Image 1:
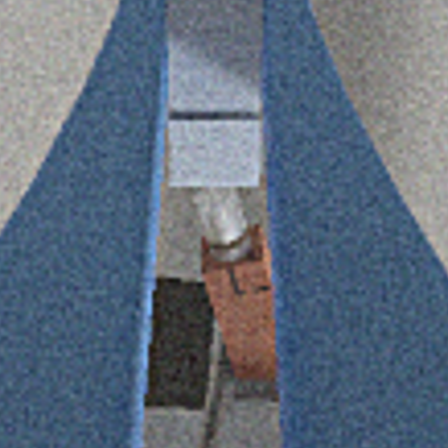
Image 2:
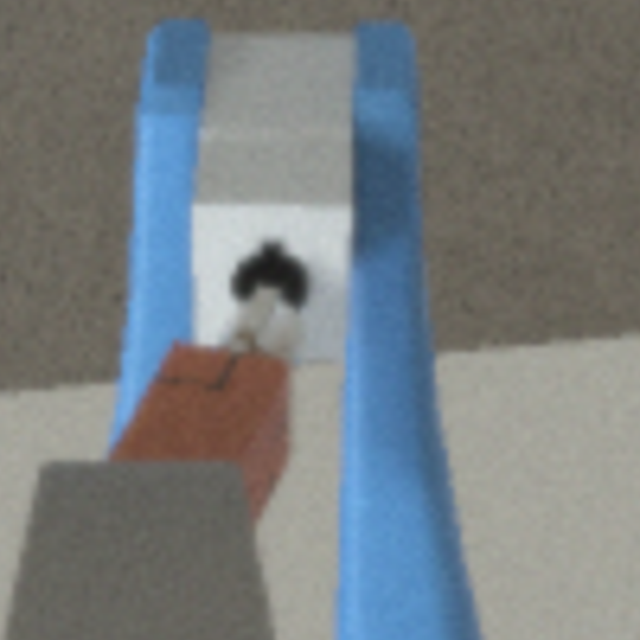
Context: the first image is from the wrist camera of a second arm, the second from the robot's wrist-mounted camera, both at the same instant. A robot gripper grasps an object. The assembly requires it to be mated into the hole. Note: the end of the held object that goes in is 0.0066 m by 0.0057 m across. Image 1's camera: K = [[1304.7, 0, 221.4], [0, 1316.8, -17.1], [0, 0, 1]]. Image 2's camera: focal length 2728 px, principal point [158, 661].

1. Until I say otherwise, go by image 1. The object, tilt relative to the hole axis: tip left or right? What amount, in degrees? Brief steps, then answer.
Tip at [214, 194]
30 mm back along its center line: [269, 367]
If it were straight, that would be at [215, 367]
The difference has a component of 53.7 px right
At about 6.98 px/mm, that's 53.7 / 6.98 = 7.7 mm
Its back end leans asin(7.7 / 30) = 15° that way, so its tip points left
Answer: left, 15°
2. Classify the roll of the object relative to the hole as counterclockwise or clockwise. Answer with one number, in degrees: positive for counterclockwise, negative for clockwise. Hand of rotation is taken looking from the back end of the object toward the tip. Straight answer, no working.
-1
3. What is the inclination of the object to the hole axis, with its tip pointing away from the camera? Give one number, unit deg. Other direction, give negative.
2
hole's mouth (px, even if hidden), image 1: [215, 156]
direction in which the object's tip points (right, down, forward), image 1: [-0.26, -0.88, -0.40]
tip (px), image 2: [269, 330]
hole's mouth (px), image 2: [271, 285]
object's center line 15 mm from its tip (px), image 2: [205, 451]
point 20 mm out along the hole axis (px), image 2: [261, 441]
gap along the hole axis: 6.1 mm
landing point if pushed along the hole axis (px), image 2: [272, 284]
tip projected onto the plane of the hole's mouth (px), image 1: [214, 156]
